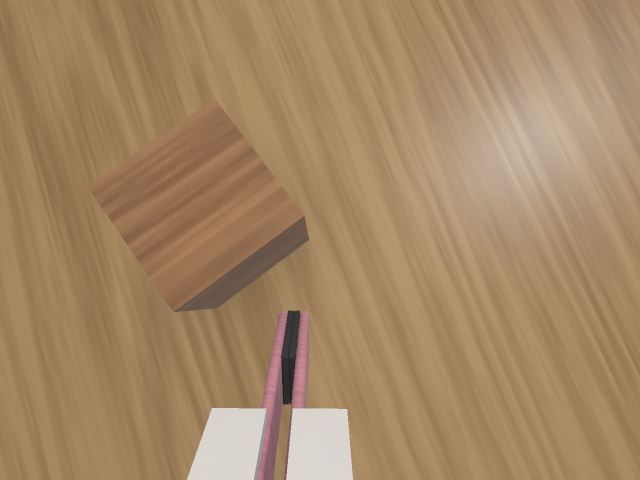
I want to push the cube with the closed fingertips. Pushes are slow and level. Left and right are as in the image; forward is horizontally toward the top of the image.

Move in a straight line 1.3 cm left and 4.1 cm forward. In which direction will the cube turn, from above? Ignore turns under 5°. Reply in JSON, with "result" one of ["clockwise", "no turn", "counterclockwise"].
{"result": "counterclockwise"}
